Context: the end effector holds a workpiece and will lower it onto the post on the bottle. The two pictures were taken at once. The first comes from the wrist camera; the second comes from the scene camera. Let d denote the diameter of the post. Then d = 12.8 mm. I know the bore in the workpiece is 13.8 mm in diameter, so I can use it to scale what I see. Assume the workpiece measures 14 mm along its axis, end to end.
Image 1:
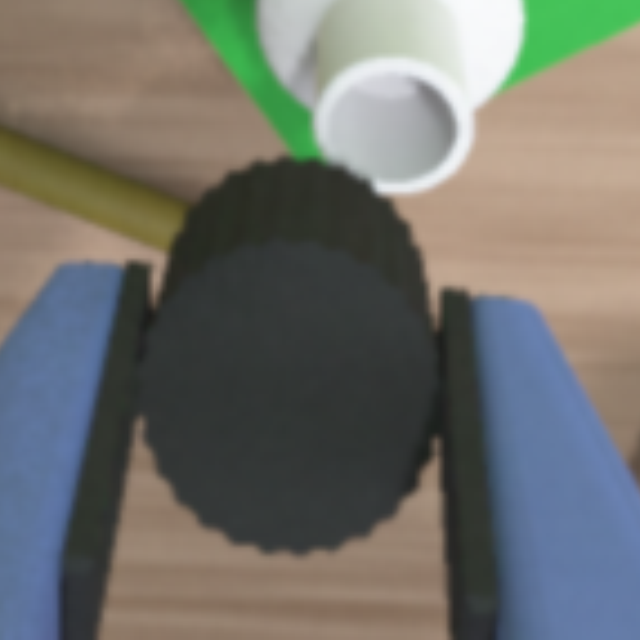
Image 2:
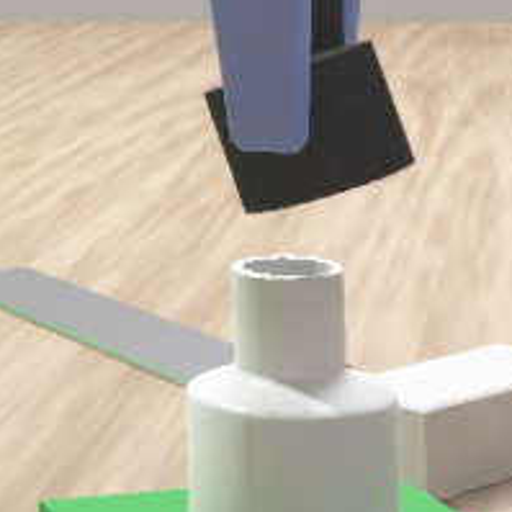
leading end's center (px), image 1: x=295, y=289
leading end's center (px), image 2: x=329, y=187
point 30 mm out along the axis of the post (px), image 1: x=405, y=464
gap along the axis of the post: 10.7 mm
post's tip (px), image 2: x=287, y=266
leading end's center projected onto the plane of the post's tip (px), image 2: x=332, y=281
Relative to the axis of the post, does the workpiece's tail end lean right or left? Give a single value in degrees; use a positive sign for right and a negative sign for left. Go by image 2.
-18
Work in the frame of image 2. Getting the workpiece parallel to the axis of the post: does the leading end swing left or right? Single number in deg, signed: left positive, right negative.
18
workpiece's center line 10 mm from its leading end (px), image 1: x=290, y=361
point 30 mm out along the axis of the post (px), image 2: x=279, y=10
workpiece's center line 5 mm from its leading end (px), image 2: x=314, y=144
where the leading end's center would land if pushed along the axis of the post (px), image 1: x=301, y=188
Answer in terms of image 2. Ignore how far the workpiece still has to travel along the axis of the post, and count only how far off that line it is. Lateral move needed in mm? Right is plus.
-5.0 mm
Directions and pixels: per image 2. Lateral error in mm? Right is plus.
5.0 mm
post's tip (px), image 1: x=392, y=128
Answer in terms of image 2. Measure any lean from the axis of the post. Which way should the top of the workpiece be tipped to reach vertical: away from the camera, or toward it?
toward
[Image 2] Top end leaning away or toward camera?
away
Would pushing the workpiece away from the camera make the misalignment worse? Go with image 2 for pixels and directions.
No
